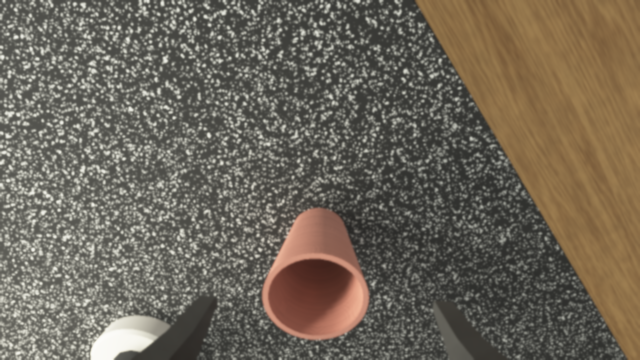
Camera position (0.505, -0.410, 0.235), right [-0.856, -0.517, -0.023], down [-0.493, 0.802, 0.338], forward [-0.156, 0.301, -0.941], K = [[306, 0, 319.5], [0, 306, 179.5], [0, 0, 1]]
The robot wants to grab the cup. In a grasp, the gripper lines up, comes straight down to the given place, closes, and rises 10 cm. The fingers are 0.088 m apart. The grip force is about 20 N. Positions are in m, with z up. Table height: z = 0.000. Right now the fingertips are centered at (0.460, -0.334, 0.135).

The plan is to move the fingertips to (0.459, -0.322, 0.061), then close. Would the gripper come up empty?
Yes.
